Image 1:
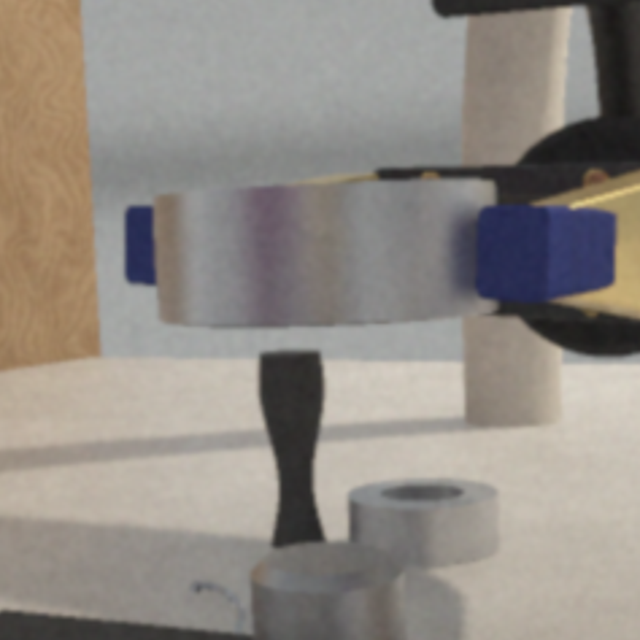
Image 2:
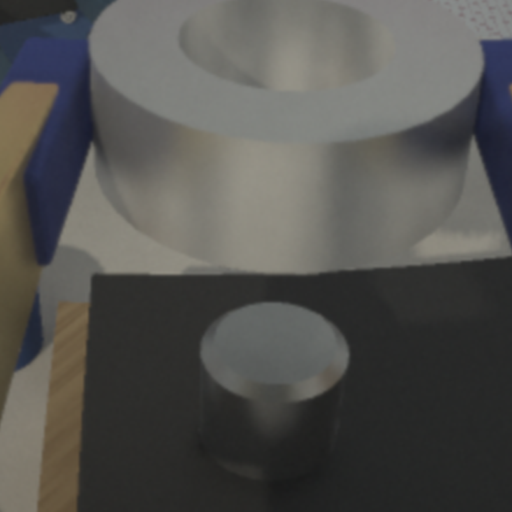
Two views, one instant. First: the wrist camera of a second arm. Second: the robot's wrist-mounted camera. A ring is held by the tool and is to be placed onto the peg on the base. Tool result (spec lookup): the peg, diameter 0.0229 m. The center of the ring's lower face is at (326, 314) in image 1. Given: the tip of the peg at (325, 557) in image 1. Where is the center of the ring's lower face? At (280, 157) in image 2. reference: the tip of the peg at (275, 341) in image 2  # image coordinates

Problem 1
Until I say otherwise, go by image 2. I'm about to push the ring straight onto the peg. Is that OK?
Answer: Yes. It's lined up and straight, so slide it straight on.
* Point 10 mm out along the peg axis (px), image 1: (322, 491)
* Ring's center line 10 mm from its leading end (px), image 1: (323, 246)
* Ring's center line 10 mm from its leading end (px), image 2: (283, 93)
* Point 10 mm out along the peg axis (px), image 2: (279, 295)
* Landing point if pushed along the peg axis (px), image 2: (266, 346)
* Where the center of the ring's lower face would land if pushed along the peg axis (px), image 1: (337, 556)
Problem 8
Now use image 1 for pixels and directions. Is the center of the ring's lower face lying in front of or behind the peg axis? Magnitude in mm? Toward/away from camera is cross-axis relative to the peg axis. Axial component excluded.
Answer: Behind, 0.3 mm
